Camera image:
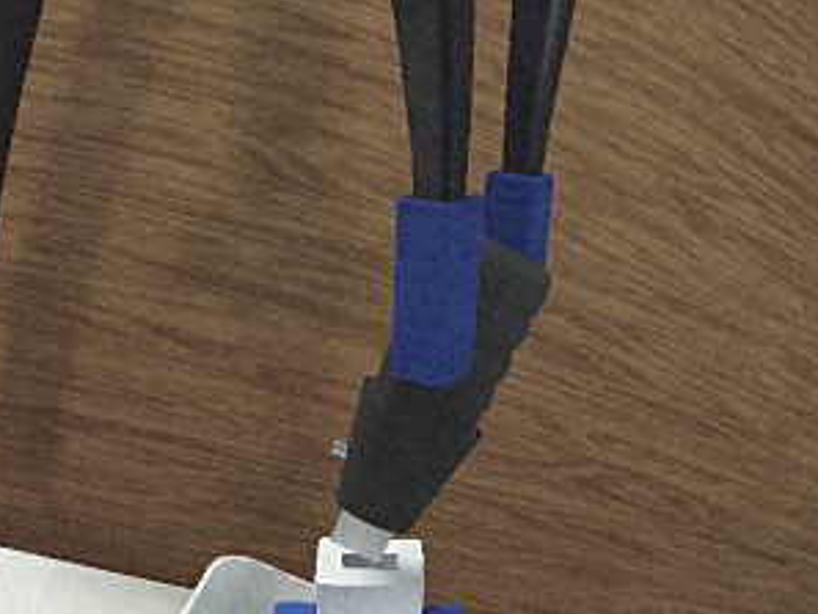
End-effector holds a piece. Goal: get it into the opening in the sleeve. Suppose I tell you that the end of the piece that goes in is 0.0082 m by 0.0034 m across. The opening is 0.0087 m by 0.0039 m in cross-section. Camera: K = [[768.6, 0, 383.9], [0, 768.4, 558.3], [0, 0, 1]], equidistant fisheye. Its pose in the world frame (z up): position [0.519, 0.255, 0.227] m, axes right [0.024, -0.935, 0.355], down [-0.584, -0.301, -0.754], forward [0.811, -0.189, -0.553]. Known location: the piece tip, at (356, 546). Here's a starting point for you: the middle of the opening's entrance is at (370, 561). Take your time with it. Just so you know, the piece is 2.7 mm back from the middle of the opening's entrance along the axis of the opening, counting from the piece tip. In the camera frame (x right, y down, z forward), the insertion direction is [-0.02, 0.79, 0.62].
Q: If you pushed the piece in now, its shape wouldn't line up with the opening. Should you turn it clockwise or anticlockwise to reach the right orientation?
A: Turn it anticlockwise.

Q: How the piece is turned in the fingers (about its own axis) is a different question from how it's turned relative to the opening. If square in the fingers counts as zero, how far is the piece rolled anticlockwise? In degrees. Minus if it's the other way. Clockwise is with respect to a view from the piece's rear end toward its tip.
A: 16

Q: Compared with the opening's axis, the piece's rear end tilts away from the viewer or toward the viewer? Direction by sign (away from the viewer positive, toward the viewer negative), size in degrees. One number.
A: 0

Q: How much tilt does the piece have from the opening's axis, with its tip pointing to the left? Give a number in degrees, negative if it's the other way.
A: 21

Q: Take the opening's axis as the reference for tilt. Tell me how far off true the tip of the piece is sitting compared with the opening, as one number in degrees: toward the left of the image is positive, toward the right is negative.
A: 21°

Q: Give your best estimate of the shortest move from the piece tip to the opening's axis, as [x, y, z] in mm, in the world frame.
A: [0.0, -2.0, 0.7]

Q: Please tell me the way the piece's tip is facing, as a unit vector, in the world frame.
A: [0.02, 0.02, -1.00]

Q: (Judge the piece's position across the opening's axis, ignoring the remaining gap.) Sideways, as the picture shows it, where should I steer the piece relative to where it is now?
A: Further right

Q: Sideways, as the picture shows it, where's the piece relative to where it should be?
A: Too far left

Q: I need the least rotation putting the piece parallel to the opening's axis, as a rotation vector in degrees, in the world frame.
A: [-21, -1, 0]

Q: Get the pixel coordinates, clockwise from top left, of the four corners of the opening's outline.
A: (342, 553), (398, 553), (398, 569), (341, 568)

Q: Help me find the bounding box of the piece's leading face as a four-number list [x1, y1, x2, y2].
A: [330, 530, 381, 563]

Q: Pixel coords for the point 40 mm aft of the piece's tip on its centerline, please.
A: (469, 312)

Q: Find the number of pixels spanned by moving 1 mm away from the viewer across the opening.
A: 4.0

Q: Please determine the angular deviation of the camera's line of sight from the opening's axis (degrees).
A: 52 degrees

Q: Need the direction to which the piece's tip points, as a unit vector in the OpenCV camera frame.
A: [-0.37, 0.73, 0.57]

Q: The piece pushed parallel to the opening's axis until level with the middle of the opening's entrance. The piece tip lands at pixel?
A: (356, 560)
